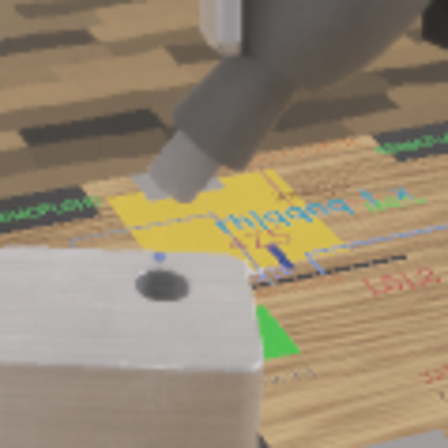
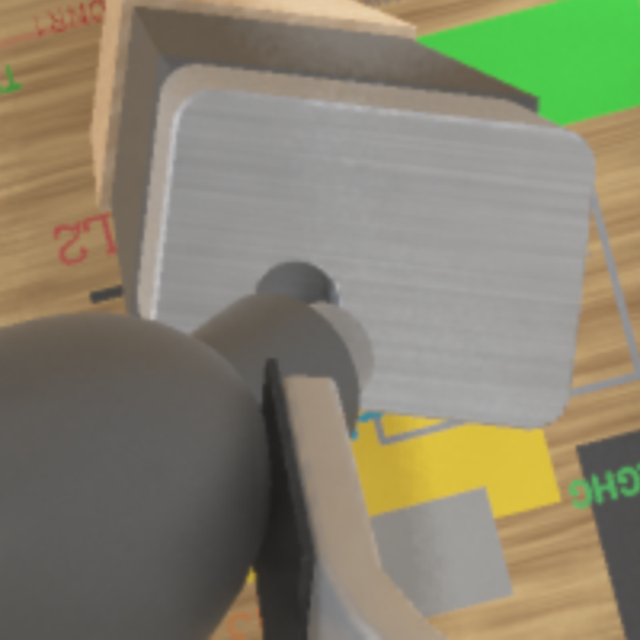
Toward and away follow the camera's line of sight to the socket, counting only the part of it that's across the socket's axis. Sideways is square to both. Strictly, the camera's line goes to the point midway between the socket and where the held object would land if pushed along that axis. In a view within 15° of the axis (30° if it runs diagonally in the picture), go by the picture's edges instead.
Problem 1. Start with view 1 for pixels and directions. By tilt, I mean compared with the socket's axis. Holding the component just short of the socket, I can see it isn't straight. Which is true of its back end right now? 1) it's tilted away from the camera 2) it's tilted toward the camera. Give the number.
1

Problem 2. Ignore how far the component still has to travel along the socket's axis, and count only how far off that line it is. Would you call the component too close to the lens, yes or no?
Yes

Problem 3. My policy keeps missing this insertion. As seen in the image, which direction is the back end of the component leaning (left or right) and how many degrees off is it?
Right, 34 degrees

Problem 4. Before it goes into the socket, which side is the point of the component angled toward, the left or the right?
It's angled toward the left.

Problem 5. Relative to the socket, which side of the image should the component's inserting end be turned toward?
Right
